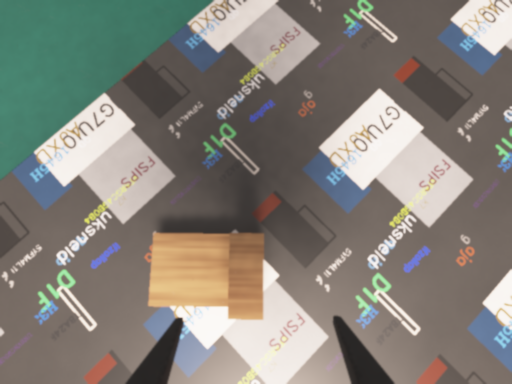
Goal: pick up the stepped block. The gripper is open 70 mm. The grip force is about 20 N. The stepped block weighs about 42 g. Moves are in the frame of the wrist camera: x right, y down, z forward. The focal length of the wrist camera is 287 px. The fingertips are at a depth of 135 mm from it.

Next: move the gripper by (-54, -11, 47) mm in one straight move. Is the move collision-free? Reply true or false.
false
